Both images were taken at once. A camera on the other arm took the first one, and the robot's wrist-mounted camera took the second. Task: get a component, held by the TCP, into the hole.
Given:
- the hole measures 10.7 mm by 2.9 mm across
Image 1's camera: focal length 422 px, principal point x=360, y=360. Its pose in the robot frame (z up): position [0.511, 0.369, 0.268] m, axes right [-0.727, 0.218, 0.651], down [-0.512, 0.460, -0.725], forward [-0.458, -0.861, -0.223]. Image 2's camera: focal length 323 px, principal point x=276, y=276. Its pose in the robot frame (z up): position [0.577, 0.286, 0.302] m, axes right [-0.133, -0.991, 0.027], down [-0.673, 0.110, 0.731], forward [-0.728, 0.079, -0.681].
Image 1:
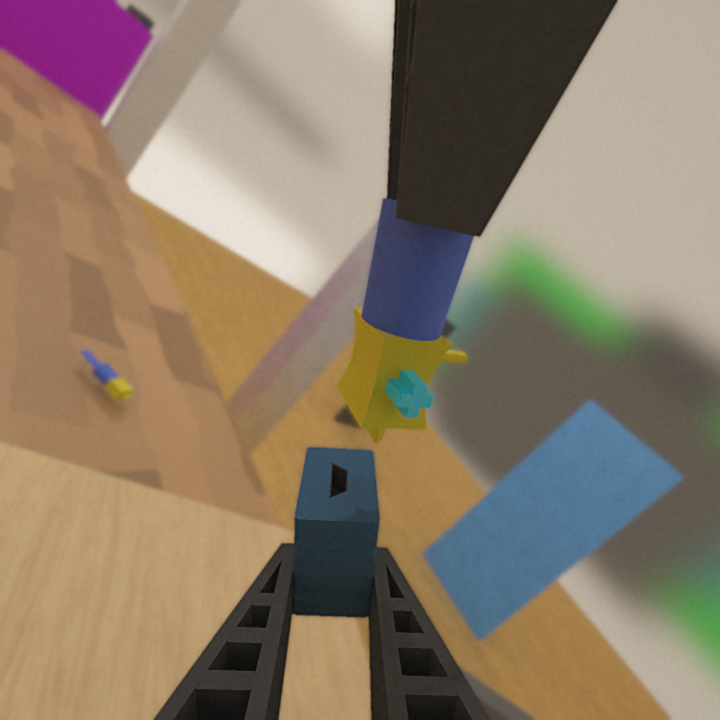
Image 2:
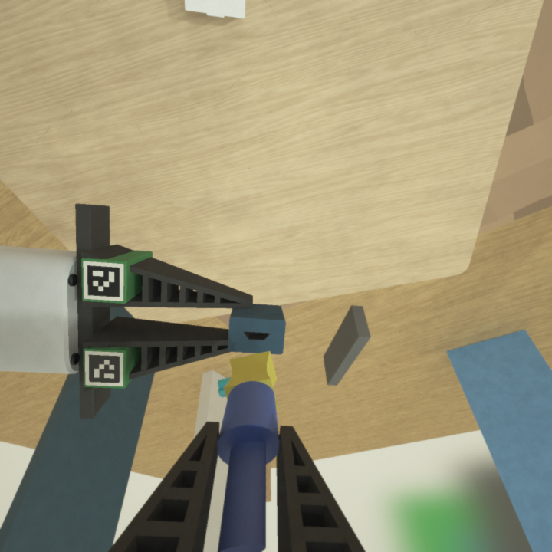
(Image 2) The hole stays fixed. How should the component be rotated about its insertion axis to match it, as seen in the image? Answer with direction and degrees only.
clockwise 18 degrees

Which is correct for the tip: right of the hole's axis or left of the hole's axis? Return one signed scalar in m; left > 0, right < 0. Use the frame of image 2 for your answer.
0.0011

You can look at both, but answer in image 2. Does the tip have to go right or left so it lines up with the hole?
right

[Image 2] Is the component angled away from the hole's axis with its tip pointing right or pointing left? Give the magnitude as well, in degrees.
right, 2 degrees

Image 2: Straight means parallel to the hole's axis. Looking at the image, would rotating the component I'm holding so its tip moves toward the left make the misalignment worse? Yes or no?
No

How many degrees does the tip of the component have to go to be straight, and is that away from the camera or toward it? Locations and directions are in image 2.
8°, away from the camera

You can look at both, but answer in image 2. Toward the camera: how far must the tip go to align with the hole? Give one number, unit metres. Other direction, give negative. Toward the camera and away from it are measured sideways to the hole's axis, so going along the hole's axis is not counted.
0.0056

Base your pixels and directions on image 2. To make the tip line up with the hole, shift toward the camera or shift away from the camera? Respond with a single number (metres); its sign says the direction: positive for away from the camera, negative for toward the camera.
-0.0056

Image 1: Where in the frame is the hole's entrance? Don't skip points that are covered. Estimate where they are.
x=339, y=479

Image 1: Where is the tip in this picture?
x=372, y=431

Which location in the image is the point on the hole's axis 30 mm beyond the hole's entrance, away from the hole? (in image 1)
x=348, y=335

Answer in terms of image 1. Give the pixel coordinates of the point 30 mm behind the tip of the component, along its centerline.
x=413, y=275

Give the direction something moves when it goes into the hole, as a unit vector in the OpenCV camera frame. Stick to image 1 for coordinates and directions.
[-0.07, 0.94, 0.34]

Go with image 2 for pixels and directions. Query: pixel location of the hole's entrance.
x=256, y=336

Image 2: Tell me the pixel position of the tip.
x=253, y=361

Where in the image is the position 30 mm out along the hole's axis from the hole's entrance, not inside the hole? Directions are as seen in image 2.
x=256, y=370

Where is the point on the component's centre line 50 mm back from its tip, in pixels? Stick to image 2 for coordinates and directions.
x=246, y=480

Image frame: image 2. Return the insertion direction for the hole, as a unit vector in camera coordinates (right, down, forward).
[-0.06, -0.18, 0.98]

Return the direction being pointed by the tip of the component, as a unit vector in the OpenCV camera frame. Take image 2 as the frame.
[-0.03, -0.31, 0.95]

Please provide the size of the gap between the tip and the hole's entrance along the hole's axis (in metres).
0.0116 m

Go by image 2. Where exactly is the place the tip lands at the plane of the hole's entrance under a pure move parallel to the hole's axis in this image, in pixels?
x=254, y=348

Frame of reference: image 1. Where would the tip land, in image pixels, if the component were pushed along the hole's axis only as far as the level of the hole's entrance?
x=367, y=483
